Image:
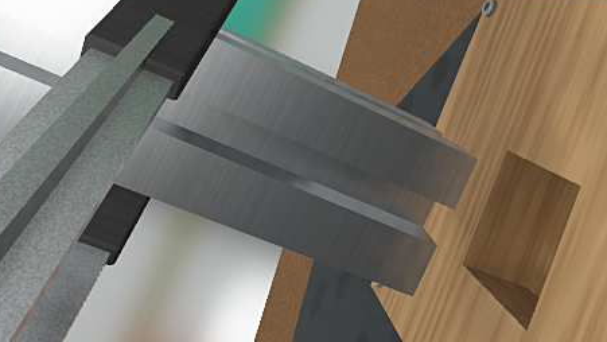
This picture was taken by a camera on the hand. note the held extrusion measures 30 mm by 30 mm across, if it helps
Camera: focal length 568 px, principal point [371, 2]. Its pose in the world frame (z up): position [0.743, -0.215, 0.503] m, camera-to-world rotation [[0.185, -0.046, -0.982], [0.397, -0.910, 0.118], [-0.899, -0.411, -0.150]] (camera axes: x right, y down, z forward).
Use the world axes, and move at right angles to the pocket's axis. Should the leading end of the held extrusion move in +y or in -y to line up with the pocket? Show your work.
Move down in the image ≈ -1.3 mm, along [0.16, -0.99, -0.02]
Move away from the camera ≈ -5.4 mm, along [-0.98, -0.16, 0.09]
y: -1.3 × -0.99 + -5.4 × -0.16 = 2.2 mm
=> +y
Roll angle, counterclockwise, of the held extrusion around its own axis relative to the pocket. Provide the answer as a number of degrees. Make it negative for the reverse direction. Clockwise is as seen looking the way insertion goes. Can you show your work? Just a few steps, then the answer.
Across its leading end, its midline runs from [391, 259] to [449, 138]
Matched to the pocket, that would run from [392, 261] to [448, 137]
So it's rolled about 4° clockwise
=> -4
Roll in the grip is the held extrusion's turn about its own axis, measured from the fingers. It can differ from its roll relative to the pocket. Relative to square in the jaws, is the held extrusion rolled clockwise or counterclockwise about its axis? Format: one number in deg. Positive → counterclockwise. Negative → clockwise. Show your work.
Across its leading end, its midline runs from [391, 259] to [449, 138]
Square in the fingers, that would run from [386, 235] to [459, 158]
So it's rolled about 31° counterclockwise
=> 31
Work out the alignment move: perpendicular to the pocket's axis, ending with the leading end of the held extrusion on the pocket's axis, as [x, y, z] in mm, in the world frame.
[5.1, 2.2, -0.5]
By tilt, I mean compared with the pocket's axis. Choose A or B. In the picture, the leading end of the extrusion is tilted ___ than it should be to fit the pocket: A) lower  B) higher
A
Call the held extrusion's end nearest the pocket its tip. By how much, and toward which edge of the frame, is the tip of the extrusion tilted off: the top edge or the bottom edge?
2° toward the bottom edge
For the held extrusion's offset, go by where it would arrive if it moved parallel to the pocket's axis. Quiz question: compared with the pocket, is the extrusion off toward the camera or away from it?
Away from it
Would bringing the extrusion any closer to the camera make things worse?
No
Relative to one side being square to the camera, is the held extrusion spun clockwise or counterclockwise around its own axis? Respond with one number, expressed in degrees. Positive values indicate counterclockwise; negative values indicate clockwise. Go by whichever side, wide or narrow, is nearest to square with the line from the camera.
-12
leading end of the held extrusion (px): [420, 198]
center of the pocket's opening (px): [515, 228]
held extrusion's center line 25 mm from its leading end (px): [323, 156]
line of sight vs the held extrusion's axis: 63°
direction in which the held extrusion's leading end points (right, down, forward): [0.86, 0.45, 0.25]
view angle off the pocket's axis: 55°
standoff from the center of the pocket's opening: 22.2 mm
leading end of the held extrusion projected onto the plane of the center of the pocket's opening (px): [501, 229]
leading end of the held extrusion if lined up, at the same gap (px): [433, 196]
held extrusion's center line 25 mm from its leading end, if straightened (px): [321, 160]
